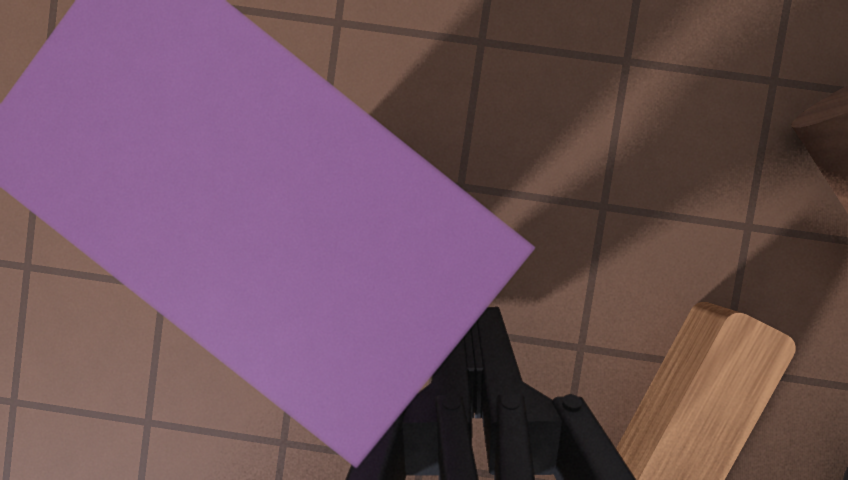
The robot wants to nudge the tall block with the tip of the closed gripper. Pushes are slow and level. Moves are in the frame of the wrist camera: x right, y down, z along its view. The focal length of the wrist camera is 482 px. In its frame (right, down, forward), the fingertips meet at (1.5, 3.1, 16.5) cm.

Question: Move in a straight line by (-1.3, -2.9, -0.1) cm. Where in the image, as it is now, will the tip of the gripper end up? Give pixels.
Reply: (429, 244)

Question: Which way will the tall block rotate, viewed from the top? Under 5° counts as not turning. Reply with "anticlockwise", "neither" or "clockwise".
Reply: anticlockwise
